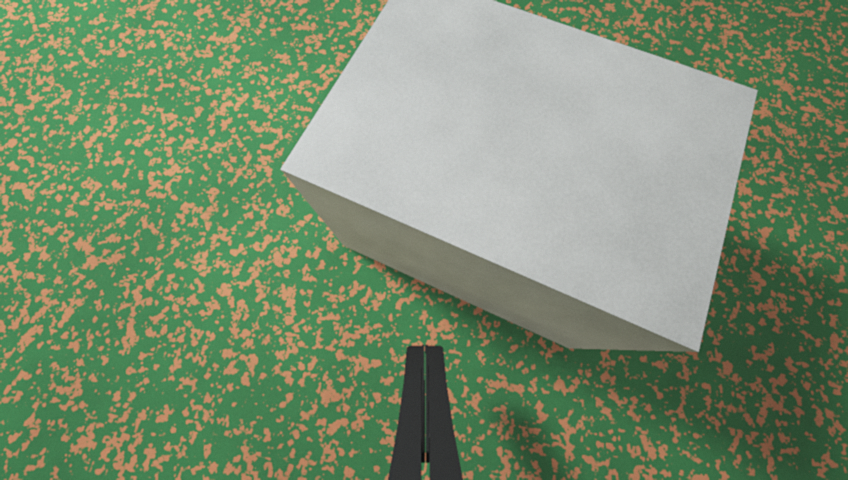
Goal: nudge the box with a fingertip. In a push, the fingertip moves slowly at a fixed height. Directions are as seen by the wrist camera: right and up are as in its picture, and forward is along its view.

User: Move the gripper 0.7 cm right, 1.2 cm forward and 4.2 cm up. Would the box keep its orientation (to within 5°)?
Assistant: No.

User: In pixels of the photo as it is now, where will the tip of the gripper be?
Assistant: (441, 229)

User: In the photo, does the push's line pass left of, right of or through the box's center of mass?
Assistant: Left of it

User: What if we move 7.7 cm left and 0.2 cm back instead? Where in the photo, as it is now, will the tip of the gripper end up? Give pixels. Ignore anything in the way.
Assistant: (197, 351)

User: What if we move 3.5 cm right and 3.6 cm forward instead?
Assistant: (502, 324)

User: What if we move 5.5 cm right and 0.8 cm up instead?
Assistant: (582, 327)

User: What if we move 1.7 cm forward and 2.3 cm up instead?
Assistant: (424, 278)

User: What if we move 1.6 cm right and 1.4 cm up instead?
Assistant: (472, 308)
